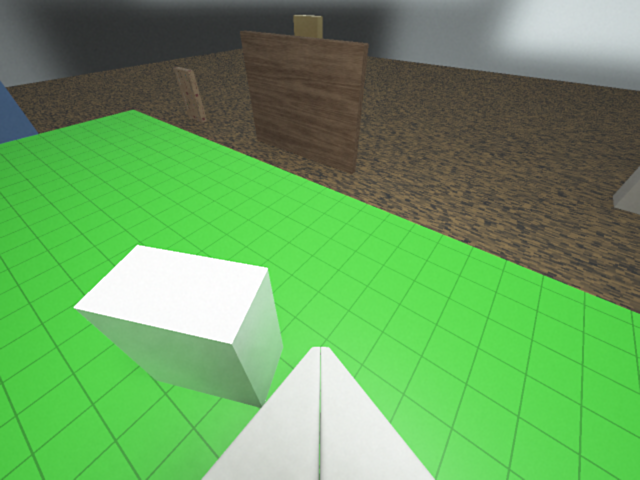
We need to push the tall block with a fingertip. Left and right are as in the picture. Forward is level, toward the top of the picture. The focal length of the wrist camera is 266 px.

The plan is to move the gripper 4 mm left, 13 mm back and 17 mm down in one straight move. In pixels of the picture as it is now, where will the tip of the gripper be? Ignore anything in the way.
[310, 398]

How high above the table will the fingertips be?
26 mm

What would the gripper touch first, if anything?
Nothing

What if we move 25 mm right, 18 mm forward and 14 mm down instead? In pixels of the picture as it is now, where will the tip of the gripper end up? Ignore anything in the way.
[370, 327]
